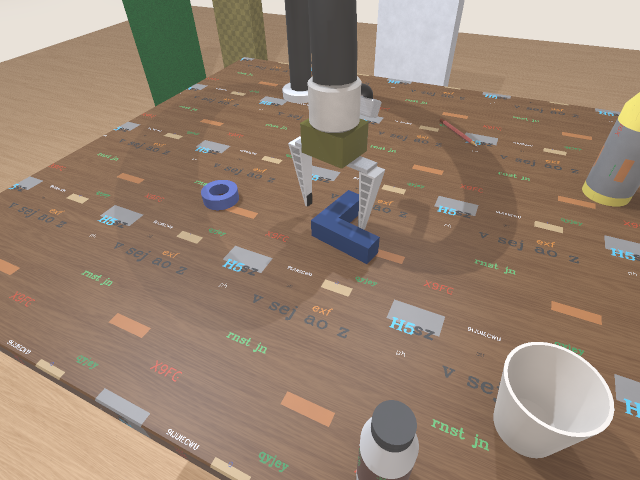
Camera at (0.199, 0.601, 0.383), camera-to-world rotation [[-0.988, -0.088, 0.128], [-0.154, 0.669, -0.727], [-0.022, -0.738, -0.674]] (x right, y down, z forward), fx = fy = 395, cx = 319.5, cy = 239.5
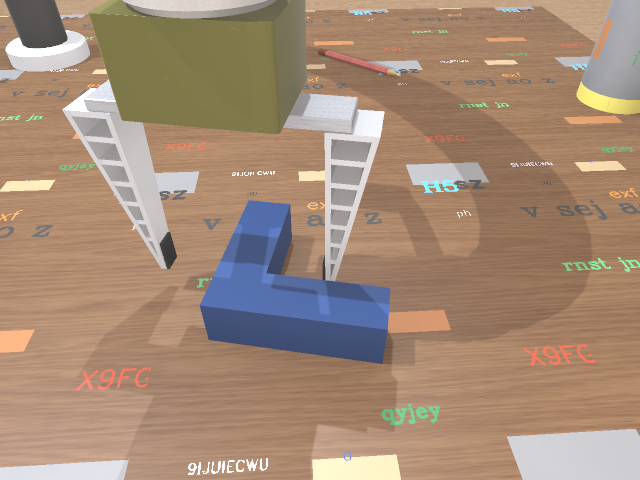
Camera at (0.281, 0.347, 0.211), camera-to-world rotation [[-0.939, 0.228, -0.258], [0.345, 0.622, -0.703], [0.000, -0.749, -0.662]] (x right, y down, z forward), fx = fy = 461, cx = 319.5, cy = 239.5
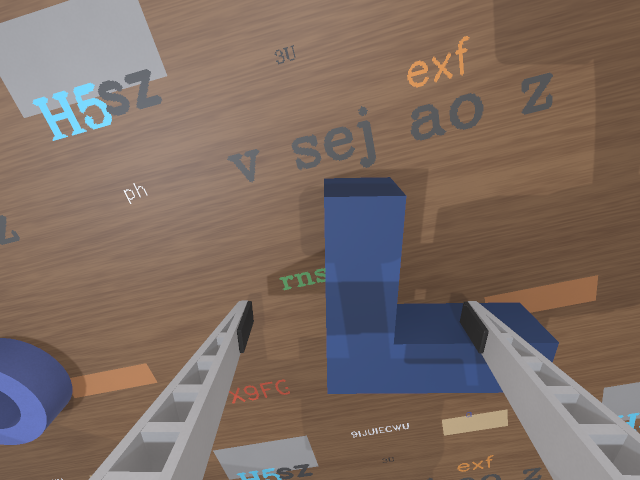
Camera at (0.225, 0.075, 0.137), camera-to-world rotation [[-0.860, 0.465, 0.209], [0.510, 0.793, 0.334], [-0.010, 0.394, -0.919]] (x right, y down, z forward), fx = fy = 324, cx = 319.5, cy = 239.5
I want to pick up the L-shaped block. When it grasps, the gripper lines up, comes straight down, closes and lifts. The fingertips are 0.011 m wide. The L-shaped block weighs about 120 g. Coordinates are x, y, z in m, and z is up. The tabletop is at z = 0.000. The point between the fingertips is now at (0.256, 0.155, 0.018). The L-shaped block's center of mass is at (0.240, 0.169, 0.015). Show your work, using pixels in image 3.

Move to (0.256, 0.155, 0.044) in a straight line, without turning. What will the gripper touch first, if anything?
Path of the gripper's tip: (356, 311) to (363, 353)
Height above the table: 0.018 m to 0.044 m
Nothing is in the way.
Answer: Nothing
